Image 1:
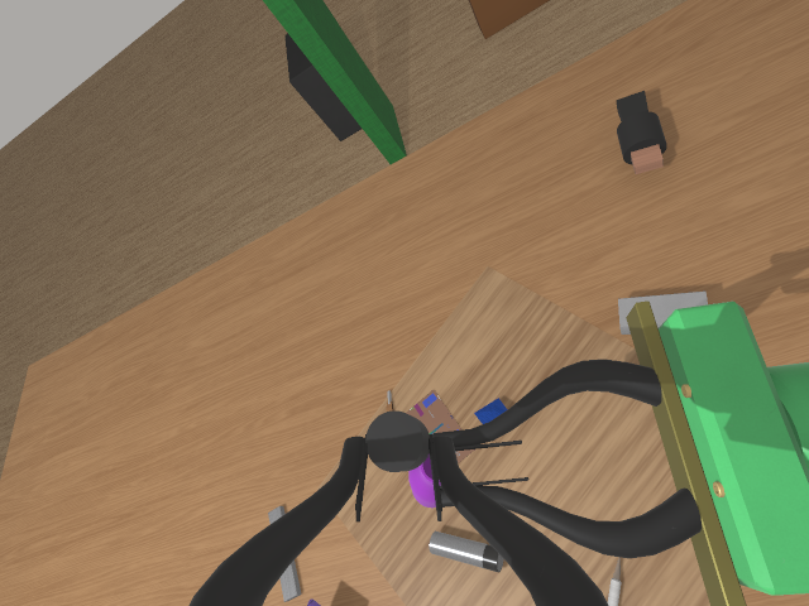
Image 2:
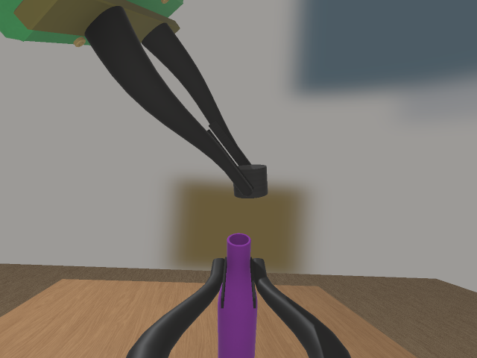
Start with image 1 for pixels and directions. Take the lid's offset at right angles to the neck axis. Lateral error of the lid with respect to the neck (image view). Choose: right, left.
Left
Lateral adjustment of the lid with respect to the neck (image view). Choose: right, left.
Right
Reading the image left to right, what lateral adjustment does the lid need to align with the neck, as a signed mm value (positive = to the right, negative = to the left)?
+12.1 mm
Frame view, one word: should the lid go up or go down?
down
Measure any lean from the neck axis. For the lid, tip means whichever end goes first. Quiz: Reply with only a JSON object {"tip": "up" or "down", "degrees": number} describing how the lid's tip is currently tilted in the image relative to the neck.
{"tip": "up", "degrees": 5.9}
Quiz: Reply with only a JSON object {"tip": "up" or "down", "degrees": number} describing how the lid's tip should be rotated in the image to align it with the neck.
{"tip": "down", "degrees": 5.9}
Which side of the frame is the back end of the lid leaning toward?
Left
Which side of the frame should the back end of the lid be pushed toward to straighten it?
Right
